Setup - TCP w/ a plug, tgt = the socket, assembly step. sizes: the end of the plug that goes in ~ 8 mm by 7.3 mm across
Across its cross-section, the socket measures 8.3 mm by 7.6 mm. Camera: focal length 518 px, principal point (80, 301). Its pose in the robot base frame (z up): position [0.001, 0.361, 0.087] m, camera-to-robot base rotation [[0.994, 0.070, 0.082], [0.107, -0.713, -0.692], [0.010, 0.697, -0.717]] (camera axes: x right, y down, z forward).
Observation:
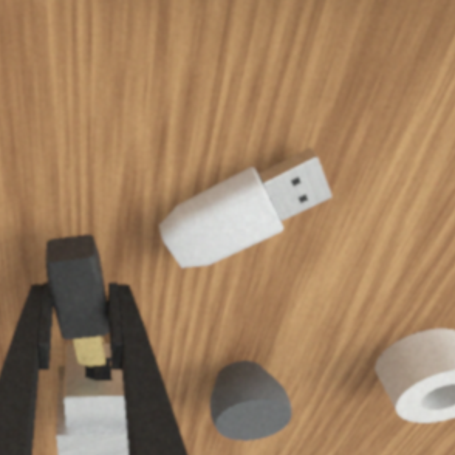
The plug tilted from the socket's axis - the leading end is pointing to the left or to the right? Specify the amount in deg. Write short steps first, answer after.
Leading end at (91, 355)
30 mm back along its center line: (74, 271)
If it were straight, that would be at (91, 273)
The difference has a component of 16.6 px to the left
At about 4.22 px/mm, that's 16.6 / 4.22 = 3.9 mm
Its tail end leans asin(3.9 / 30) = 7° that way, so its leading end points to the right
Answer: 7° right

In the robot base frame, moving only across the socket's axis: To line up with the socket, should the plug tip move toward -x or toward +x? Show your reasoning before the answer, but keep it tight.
Move to the right ≈ 1.7 mm, along [0.99, 0.13, 0.03]
Move further from the camera ≈ 0.6 mm, along [0.03, 0.00, -1.00]
x: 1.7 × 0.99 + 0.6 × 0.03 = 1.7 mm
Answer: +x

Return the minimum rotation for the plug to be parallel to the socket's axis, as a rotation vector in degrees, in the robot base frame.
[2, 0, -7]

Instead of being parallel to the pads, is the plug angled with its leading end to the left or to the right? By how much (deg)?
9° right

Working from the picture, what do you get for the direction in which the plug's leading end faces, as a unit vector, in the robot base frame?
[0.26, -0.97, 0.04]

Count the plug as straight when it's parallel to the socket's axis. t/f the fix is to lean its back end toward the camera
true

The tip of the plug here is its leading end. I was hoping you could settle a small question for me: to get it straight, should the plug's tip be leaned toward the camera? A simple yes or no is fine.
No

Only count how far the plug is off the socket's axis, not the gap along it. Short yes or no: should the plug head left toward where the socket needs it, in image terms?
No

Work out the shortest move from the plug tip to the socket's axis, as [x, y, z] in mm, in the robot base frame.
[1.7, 0.2, -0.6]
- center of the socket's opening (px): (98, 369)
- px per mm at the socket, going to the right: 3.5
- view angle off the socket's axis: 38°
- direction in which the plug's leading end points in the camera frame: [0.15, 0.73, 0.66]
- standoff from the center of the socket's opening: 6.9 mm
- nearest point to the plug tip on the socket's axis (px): (98, 353)
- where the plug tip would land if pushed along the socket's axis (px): (92, 370)
